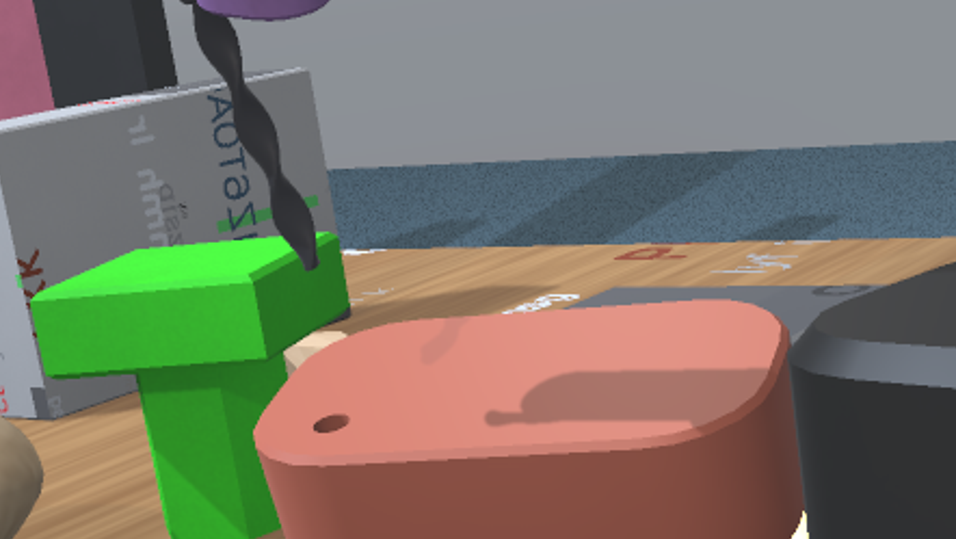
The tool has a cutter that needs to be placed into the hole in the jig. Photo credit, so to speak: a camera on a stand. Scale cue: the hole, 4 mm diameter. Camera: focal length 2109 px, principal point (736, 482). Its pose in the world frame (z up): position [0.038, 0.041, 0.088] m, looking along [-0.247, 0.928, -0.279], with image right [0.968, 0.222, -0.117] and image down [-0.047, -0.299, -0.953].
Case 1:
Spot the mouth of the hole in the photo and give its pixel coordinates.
(331, 423)
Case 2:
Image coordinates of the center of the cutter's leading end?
(312, 265)
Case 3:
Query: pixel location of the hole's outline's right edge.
(349, 418)
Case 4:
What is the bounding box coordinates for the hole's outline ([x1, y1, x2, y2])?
[313, 414, 349, 433]
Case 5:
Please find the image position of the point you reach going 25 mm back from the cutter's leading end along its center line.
(212, 27)
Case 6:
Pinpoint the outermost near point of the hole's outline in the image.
(333, 431)
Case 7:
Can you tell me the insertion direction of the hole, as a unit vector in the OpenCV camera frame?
[0.17, 0.85, 0.49]
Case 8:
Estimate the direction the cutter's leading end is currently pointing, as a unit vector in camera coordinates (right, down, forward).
[0.30, 0.87, 0.39]
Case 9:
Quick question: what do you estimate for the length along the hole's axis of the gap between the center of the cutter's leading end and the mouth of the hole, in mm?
18 mm
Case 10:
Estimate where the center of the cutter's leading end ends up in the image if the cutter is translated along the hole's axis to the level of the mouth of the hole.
(358, 422)
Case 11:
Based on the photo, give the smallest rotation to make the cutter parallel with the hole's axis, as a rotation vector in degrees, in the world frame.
[4, 9, 2]
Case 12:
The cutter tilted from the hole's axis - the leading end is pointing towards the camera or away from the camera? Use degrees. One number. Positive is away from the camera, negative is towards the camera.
-8
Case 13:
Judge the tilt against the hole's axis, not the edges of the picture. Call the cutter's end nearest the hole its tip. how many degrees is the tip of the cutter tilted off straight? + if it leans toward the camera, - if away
+8°
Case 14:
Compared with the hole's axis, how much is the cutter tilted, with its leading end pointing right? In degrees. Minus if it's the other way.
6
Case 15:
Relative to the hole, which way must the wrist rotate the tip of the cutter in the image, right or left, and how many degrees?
Left, 6 degrees
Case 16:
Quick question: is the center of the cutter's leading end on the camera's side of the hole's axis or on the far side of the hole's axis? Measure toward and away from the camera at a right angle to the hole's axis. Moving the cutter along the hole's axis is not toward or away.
camera's side
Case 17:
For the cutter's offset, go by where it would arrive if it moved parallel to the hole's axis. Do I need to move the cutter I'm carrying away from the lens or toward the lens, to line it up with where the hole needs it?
I need to move it away from the lens.
